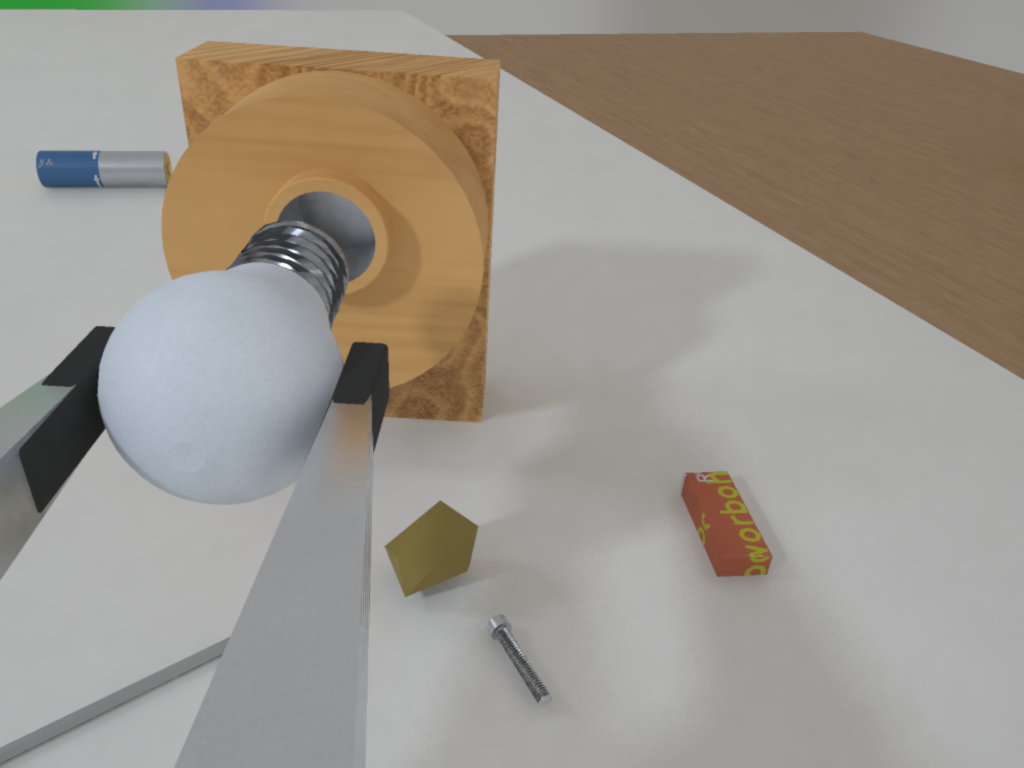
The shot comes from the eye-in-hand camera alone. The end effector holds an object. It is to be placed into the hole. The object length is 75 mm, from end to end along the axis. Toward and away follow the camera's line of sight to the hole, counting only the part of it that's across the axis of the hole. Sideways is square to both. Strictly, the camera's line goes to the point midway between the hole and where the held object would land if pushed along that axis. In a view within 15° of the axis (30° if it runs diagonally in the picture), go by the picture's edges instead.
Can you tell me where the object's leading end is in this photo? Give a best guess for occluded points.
(298, 268)
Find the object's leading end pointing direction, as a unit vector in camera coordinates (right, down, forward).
[0.02, -0.53, 0.85]
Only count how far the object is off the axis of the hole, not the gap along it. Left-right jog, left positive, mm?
-2.4 mm
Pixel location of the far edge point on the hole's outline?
(304, 277)
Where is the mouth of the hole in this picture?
(325, 239)
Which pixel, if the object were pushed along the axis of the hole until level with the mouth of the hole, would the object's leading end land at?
(324, 223)
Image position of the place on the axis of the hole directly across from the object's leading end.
(299, 286)
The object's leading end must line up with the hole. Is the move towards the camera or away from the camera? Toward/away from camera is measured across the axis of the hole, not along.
away
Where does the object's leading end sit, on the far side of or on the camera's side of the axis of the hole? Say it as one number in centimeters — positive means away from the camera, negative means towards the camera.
-0.42
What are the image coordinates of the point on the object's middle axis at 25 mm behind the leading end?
(269, 316)
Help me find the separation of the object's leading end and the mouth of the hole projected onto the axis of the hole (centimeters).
3.00
